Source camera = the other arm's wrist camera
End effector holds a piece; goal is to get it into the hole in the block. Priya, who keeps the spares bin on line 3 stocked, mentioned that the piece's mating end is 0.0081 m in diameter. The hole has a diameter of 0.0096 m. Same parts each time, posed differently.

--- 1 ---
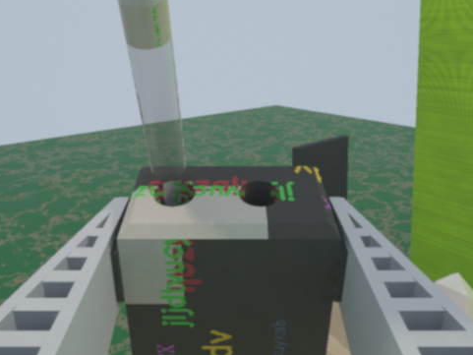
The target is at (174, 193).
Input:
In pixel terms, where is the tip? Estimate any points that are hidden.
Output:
(168, 167)
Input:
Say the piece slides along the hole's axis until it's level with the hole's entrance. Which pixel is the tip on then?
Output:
(169, 181)

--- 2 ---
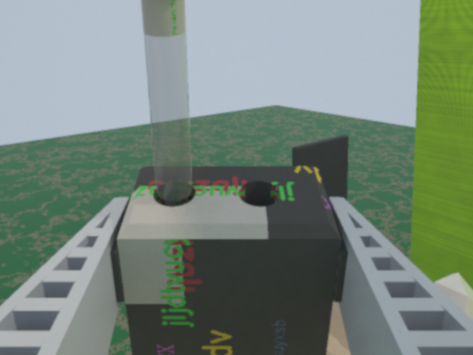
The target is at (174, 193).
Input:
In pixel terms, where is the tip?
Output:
(174, 191)
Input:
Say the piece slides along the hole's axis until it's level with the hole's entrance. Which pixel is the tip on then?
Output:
(174, 193)

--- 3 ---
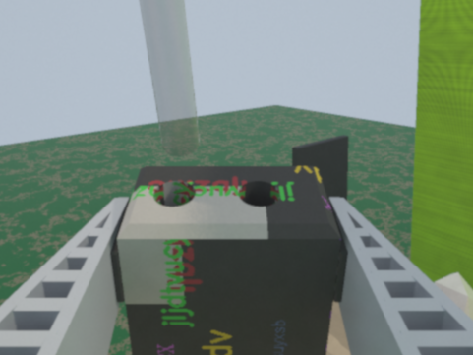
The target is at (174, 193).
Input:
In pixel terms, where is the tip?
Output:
(181, 146)
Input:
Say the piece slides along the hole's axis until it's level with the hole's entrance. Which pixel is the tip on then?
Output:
(183, 190)

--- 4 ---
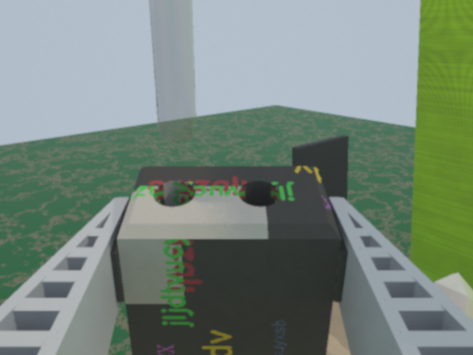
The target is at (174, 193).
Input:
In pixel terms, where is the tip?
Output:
(177, 133)
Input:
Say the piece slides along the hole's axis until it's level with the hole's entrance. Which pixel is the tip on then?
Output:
(180, 191)

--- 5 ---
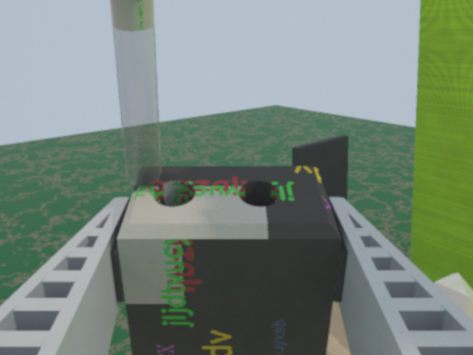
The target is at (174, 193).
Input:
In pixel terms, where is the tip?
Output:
(144, 176)
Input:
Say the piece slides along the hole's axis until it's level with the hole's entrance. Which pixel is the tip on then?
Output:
(144, 181)

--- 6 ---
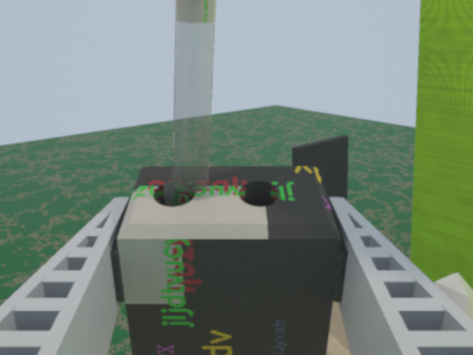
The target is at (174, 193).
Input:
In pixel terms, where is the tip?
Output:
(190, 184)
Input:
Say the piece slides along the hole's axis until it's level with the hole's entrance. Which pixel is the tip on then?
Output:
(190, 189)
